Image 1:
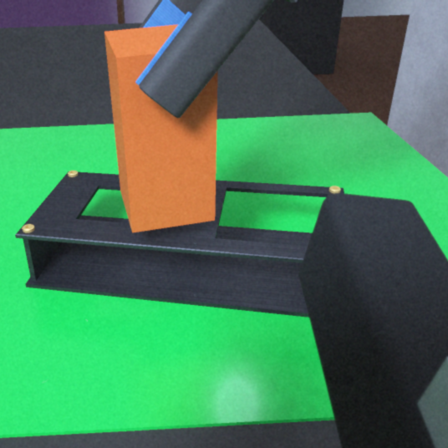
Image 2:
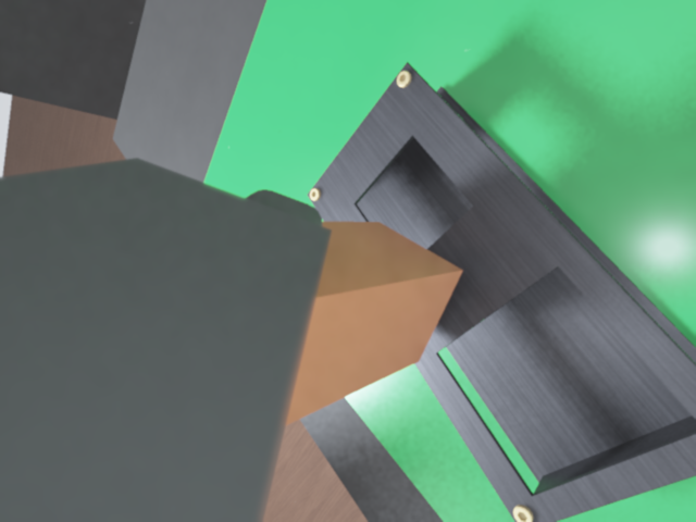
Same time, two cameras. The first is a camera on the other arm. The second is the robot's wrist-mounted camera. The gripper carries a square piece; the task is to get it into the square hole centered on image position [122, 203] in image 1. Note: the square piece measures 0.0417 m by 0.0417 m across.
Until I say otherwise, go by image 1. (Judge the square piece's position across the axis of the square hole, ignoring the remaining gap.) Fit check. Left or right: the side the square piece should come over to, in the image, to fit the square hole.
Left
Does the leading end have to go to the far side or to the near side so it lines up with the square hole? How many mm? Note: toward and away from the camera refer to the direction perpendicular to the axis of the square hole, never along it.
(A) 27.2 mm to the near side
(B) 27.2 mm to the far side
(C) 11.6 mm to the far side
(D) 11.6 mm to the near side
B
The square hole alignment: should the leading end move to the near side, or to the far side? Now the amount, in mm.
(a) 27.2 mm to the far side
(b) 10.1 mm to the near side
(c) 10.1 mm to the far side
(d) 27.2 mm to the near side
a
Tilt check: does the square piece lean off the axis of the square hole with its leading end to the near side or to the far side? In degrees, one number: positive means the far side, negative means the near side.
4
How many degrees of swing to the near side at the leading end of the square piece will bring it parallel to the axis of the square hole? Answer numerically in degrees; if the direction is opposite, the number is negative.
4
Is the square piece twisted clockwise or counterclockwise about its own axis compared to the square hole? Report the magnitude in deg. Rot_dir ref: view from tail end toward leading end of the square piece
23° counterclockwise
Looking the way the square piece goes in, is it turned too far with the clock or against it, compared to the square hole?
Against it
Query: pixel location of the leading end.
(165, 204)
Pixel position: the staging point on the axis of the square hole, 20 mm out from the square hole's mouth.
(119, 172)
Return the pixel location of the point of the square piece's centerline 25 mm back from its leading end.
(163, 161)
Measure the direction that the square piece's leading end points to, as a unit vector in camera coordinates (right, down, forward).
[0.04, 0.81, 0.58]
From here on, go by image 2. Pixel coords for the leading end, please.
(398, 289)
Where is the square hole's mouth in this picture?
(406, 204)
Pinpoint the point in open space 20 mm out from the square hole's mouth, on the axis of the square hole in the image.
(380, 200)
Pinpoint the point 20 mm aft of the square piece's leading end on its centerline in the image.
(367, 296)
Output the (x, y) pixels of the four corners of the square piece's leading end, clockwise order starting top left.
(379, 221), (462, 270), (419, 361), (348, 305)
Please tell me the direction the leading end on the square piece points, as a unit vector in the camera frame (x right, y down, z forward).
[0.67, -0.07, 0.74]
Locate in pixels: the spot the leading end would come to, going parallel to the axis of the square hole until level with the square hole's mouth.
(413, 287)
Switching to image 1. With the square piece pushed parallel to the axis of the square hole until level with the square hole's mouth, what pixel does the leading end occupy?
(165, 225)
